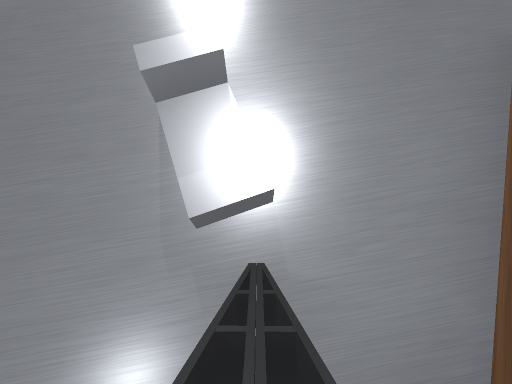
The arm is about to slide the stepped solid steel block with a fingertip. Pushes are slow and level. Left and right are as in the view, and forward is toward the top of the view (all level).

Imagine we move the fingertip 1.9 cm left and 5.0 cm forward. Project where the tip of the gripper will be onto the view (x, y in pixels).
(220, 172)

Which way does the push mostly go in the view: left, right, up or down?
up

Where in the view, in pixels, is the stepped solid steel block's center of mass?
(203, 123)

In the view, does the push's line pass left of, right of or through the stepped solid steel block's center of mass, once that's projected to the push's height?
Through it

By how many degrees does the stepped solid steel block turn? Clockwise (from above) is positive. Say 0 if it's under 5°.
0

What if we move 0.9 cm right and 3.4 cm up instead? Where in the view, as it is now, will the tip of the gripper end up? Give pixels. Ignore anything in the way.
(284, 257)
